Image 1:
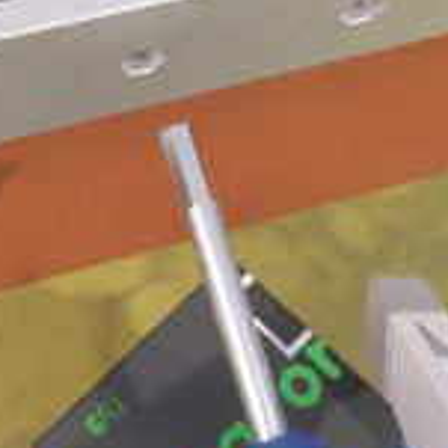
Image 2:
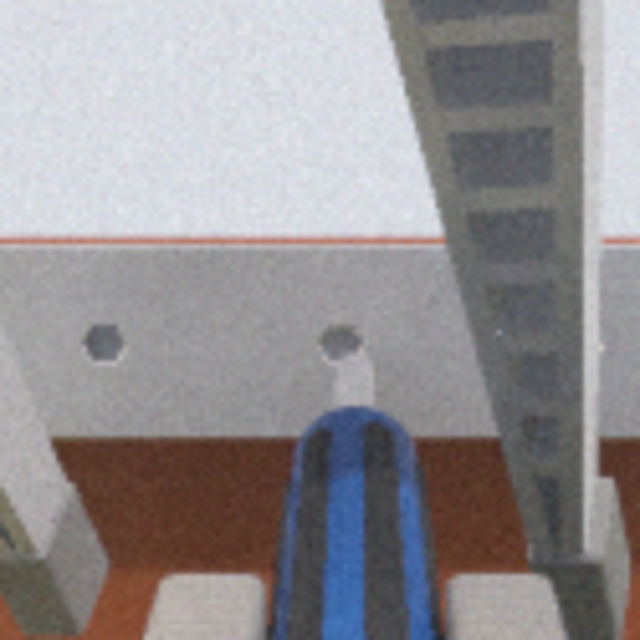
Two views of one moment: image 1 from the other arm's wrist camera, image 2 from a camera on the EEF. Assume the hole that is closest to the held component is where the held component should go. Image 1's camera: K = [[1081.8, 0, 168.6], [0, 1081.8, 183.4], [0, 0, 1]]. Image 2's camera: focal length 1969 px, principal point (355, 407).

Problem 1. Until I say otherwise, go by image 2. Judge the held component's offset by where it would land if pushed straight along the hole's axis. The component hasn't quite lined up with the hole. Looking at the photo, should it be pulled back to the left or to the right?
It should be pulled back to the left.

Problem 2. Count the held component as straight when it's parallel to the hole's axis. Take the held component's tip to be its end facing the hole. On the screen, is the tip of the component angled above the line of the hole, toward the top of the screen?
Yes

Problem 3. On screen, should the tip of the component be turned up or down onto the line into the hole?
down

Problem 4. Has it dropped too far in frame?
Yes

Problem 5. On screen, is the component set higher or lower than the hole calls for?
lower

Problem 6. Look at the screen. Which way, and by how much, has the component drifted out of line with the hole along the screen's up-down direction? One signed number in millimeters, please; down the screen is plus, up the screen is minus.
+2.2 mm
